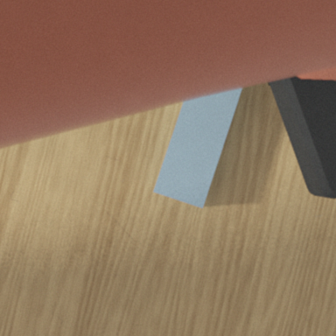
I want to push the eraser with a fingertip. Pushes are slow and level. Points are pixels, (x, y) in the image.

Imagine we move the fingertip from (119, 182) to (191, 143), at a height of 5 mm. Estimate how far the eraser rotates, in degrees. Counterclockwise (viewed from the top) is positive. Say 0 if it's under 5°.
30
